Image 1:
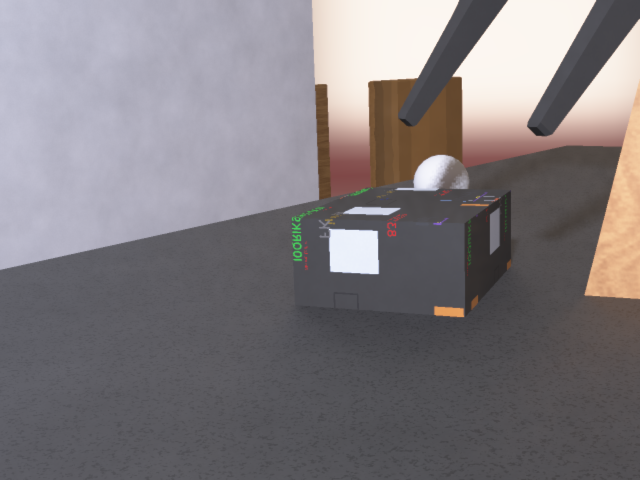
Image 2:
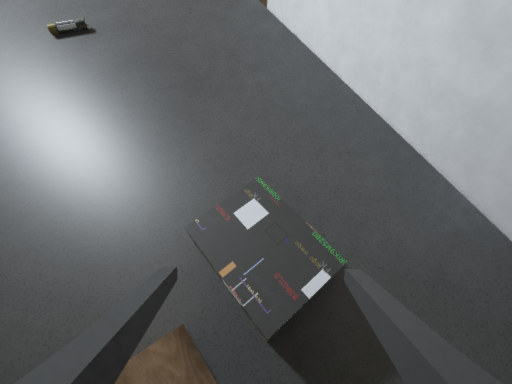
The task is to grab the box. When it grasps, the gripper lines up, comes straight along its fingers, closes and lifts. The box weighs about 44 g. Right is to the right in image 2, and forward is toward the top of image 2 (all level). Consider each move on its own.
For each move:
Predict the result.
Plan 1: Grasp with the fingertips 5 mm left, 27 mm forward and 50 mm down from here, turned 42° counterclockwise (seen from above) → It's held firmly, and lifts cleanly.
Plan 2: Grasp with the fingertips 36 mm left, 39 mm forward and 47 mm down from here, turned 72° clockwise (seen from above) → It slips out as the fingers close.
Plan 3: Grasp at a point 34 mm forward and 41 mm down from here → A finger hits the box on the way in.
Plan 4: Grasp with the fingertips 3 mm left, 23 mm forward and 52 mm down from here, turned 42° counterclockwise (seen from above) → It's held firmly, and lifts cleanly.
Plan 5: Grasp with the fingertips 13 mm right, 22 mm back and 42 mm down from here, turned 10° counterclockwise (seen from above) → It slips out as the fingers close.
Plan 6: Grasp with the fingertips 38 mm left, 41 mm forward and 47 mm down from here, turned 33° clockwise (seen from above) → A finger hits the box on the way in.
